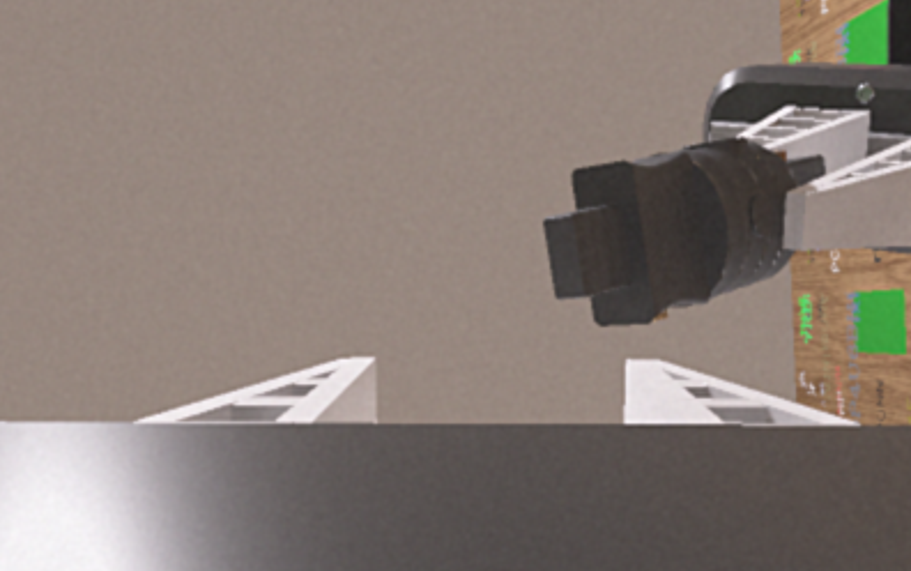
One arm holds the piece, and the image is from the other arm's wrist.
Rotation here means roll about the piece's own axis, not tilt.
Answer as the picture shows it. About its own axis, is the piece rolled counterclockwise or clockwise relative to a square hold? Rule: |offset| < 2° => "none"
counterclockwise
